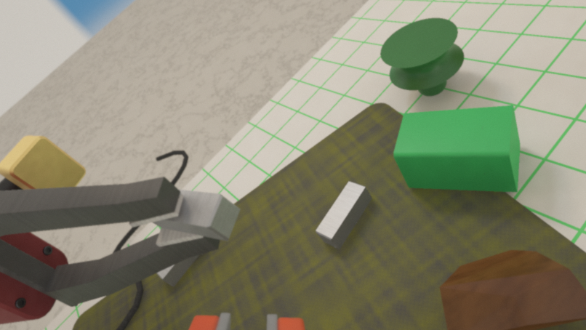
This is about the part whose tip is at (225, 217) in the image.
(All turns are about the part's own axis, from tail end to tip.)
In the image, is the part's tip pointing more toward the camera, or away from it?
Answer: Toward
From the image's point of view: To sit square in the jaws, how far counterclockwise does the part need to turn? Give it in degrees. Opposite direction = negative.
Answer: -7
